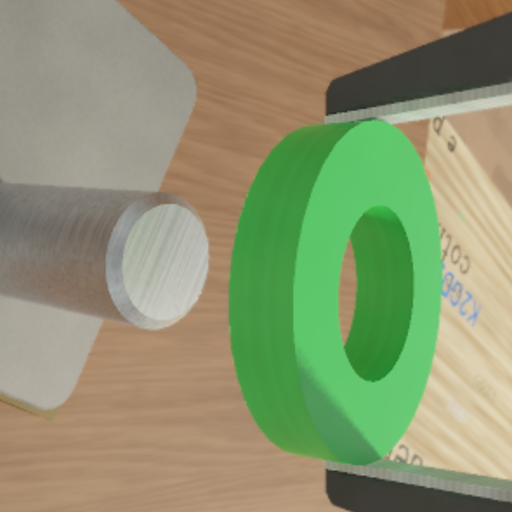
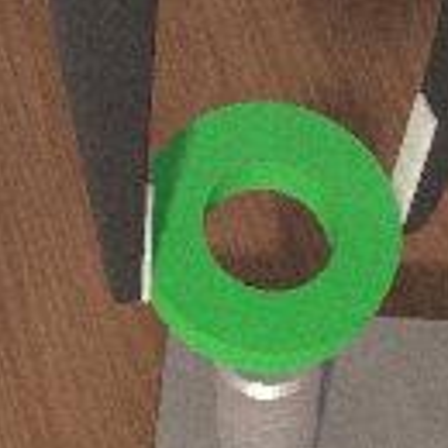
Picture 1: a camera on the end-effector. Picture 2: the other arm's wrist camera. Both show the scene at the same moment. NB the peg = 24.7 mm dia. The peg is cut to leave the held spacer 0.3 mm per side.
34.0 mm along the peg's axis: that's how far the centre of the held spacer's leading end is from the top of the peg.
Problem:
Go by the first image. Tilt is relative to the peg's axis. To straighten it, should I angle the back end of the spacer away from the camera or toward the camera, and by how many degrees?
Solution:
Toward the camera, 9 degrees
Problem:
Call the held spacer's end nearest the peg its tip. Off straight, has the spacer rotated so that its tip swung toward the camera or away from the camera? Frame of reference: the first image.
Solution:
Toward the camera
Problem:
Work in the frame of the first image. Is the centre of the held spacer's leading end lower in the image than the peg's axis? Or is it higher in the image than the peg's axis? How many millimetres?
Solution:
lower, 1.0 mm
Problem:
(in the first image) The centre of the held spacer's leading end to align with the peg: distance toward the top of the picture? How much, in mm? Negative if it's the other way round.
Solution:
1.0
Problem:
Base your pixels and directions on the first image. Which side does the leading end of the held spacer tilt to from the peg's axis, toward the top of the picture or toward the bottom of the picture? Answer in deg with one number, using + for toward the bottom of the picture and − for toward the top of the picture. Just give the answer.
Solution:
5
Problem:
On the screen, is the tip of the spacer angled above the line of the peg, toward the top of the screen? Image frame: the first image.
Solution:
No
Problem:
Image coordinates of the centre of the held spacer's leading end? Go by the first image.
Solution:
[318, 290]
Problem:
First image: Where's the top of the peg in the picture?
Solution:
[167, 262]
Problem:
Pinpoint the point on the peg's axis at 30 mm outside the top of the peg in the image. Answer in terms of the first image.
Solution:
[300, 281]
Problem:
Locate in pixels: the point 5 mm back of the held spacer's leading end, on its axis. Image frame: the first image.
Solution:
[349, 292]
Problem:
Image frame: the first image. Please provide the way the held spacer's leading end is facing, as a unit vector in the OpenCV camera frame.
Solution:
[-0.80, -0.05, 0.60]
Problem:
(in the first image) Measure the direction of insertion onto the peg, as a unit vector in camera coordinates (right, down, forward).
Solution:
[-0.69, -0.12, 0.71]
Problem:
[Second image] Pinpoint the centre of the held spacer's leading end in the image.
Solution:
[264, 250]
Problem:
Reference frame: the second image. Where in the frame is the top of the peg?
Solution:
[268, 343]
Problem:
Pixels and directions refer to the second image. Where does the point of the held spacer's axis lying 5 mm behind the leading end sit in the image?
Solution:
[267, 238]
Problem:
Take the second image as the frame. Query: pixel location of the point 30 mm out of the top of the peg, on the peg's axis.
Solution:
[270, 263]
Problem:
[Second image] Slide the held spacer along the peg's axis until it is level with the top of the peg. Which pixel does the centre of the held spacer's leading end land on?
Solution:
[263, 342]
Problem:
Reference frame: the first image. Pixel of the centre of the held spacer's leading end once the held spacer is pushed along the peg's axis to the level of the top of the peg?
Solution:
[164, 267]
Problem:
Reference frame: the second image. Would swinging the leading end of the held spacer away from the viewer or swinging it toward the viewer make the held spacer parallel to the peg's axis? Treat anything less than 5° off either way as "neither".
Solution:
toward
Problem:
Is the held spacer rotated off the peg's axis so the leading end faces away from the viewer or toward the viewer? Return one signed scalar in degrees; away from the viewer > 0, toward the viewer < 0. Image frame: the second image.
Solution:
7
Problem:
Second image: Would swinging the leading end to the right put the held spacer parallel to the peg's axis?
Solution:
yes
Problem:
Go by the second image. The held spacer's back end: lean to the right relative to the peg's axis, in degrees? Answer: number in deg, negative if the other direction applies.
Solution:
7
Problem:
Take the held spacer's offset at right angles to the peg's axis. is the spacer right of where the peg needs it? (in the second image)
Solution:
no
